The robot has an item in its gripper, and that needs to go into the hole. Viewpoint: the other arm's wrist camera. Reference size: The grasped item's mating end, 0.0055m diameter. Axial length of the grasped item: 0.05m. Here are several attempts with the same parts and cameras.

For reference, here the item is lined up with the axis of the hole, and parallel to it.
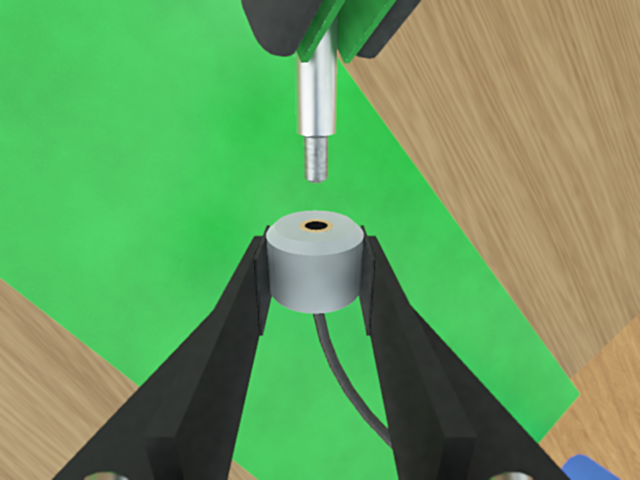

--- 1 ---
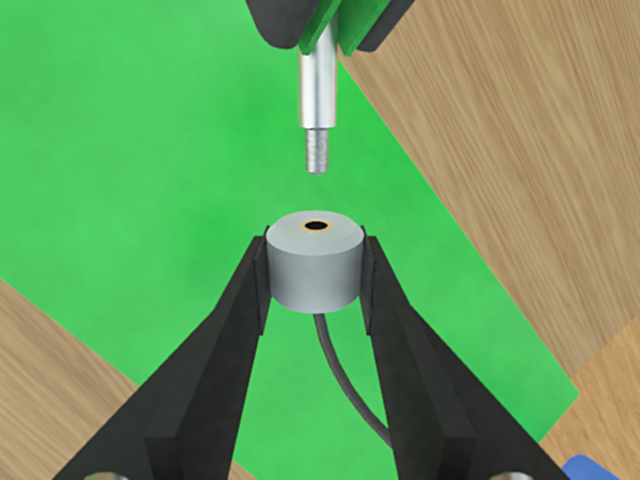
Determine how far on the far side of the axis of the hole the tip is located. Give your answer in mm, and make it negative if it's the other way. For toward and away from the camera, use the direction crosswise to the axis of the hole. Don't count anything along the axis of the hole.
+2.4
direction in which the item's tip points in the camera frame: [0.00, 0.90, 0.44]

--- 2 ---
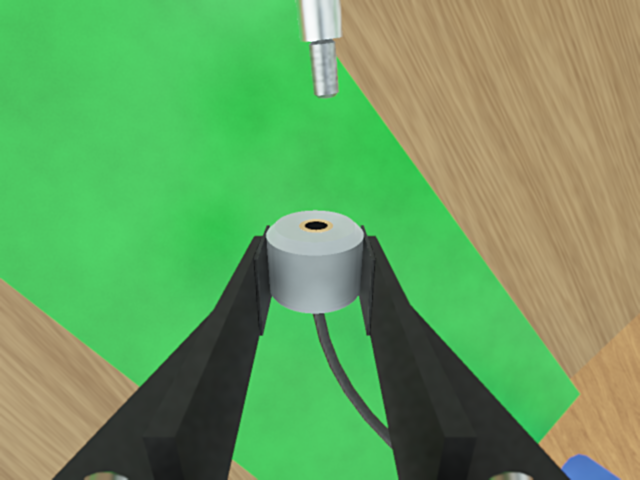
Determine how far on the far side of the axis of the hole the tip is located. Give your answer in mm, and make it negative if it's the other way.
+2.1
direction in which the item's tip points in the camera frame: [0.10, 0.85, 0.51]

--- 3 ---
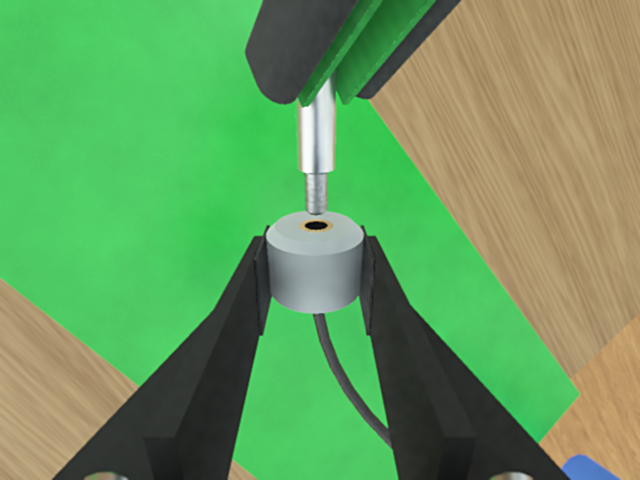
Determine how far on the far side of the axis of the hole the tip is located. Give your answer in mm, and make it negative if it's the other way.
0.0
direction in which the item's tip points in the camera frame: [0.00, 0.90, 0.44]

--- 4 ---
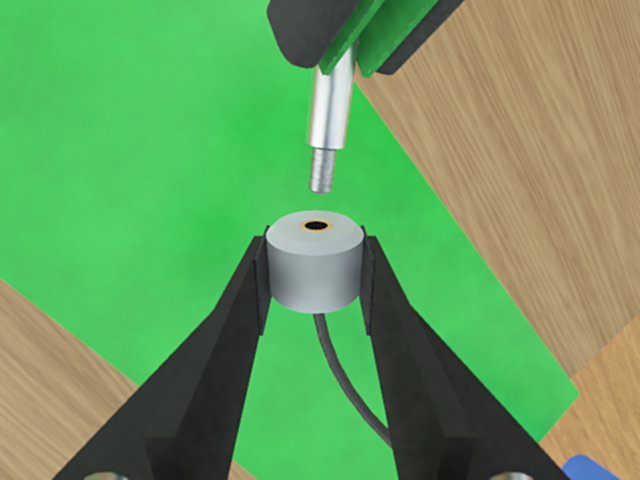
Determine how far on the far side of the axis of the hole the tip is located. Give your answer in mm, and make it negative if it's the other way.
-1.1
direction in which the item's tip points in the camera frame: [-0.11, 0.90, 0.43]
